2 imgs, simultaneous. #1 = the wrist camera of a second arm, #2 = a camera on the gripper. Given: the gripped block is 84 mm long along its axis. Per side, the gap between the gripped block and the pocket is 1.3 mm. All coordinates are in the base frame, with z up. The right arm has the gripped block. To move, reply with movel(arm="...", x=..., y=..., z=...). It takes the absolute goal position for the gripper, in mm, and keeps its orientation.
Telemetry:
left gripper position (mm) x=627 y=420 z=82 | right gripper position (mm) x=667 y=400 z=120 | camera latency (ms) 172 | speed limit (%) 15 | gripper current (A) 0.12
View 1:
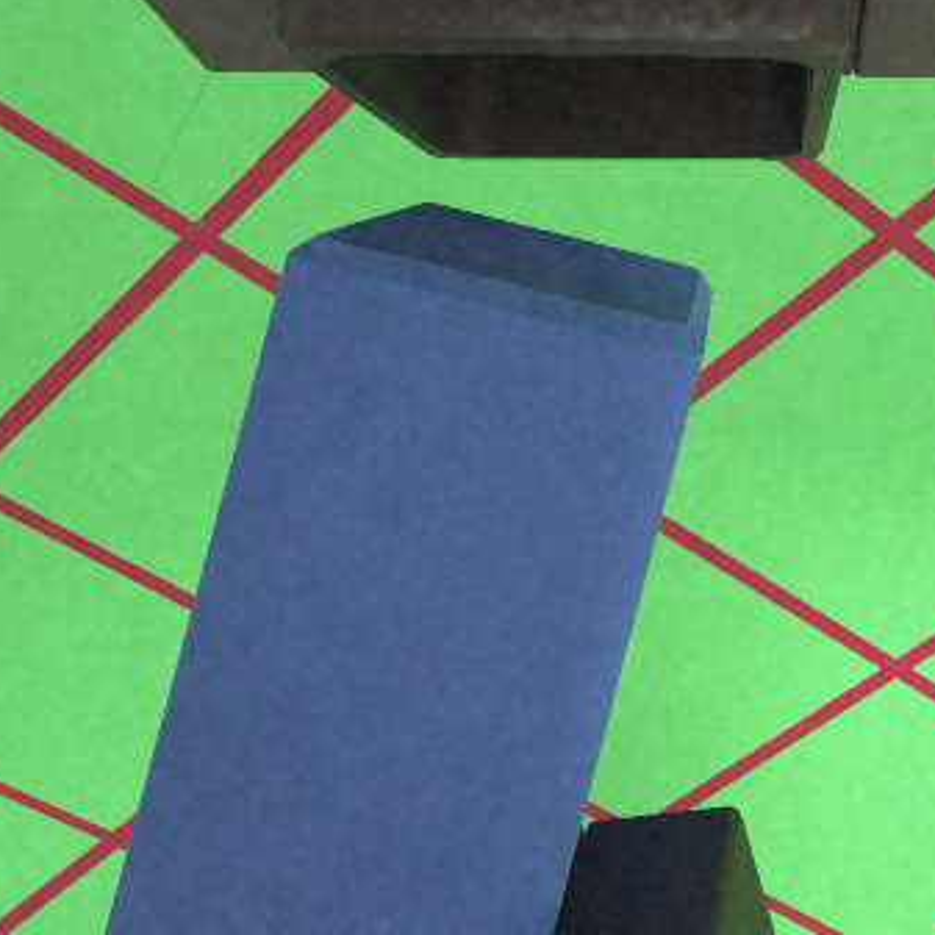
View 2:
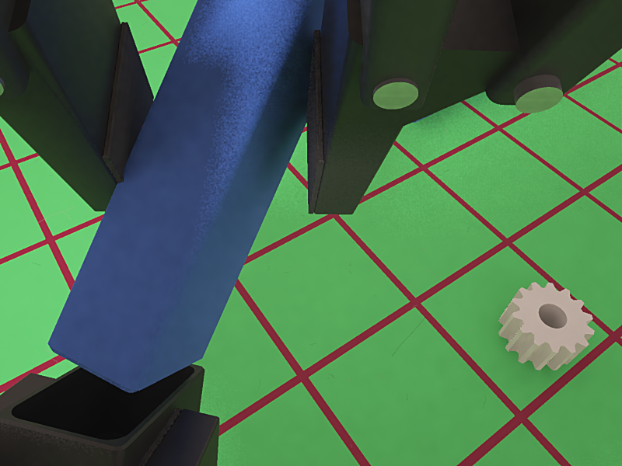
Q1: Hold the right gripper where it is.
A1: movel(arm="right", x=667, y=400, z=120)
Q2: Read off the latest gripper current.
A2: 0.12 A
